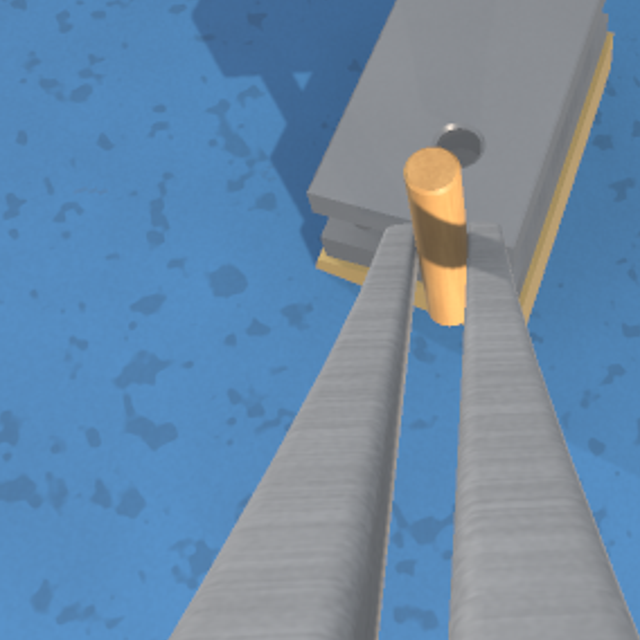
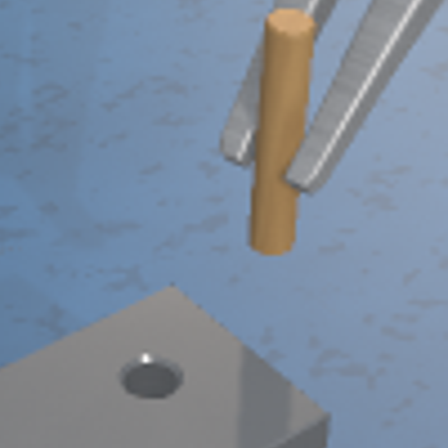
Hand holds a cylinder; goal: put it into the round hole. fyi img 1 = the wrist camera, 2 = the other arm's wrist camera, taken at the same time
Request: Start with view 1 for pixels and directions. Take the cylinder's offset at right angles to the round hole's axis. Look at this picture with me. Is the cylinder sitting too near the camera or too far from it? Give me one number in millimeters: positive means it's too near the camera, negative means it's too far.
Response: +26.9 mm
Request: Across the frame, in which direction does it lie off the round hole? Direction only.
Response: left
